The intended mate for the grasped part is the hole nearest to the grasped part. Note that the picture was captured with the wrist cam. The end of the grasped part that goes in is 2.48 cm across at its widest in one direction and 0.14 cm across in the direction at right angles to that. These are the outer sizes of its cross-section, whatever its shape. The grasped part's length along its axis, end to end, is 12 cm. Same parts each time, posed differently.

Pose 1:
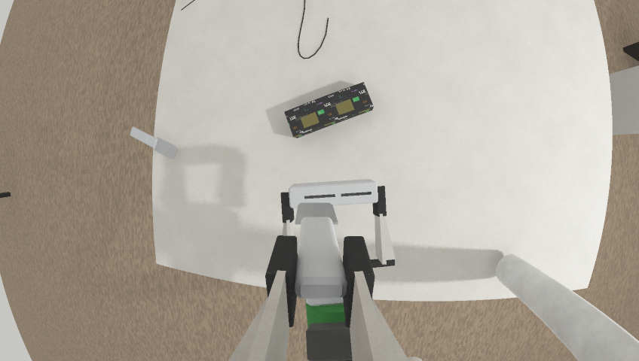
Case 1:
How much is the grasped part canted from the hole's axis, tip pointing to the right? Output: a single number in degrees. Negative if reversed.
-2
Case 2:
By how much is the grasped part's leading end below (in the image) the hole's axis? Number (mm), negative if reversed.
1.2
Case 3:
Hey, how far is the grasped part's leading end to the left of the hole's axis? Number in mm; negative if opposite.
3.2
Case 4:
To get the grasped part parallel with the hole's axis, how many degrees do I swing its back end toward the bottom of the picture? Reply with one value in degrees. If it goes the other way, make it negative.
-5

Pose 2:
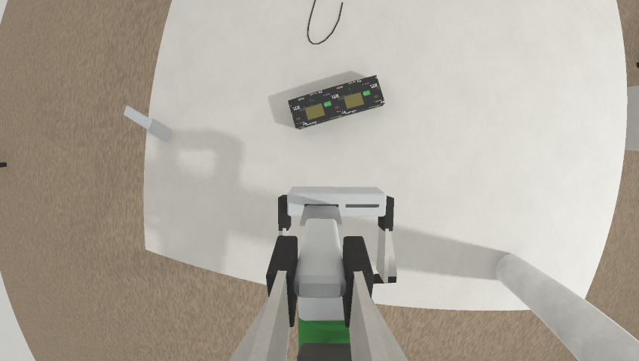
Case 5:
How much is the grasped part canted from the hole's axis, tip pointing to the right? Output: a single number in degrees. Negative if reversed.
0
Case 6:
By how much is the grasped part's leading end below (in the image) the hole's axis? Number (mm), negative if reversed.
0.2
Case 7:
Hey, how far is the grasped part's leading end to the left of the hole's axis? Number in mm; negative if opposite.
0.1
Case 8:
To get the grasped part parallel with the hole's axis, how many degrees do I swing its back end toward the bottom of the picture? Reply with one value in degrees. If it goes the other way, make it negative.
0

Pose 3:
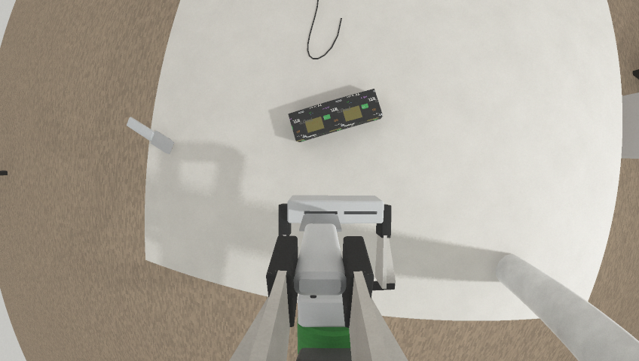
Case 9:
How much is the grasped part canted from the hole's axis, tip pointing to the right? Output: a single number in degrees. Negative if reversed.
0
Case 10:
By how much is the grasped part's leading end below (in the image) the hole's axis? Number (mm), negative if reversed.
0.0
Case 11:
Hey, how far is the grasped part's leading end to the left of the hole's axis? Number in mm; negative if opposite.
0.0
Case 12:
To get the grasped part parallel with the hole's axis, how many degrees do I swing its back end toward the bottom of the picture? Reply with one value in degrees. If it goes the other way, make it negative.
0

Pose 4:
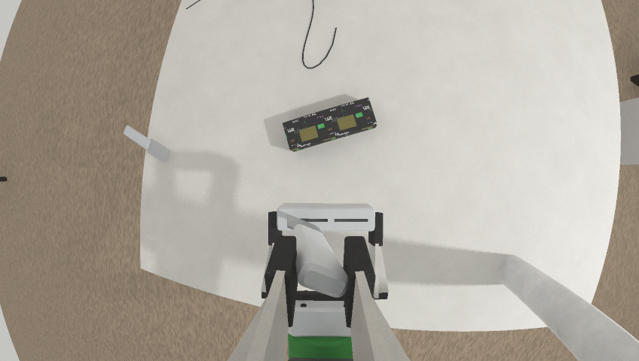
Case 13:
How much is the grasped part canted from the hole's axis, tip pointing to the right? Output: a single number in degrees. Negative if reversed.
-7
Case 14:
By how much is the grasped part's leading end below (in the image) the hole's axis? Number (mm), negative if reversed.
-0.2
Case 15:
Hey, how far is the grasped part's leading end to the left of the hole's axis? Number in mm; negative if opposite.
6.2
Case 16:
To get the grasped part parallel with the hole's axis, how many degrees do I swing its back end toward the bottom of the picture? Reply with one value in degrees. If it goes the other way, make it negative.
0

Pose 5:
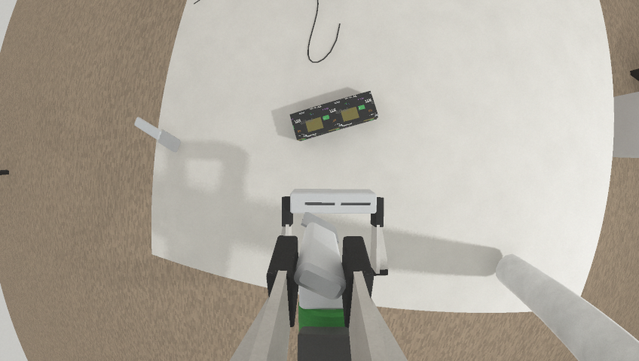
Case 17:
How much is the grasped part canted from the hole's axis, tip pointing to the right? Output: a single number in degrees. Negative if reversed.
0
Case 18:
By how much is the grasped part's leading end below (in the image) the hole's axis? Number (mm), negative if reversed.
6.2
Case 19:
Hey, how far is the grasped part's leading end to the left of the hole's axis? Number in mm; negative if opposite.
-0.4
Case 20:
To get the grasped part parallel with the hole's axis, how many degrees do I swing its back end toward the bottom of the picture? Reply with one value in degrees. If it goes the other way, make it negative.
2
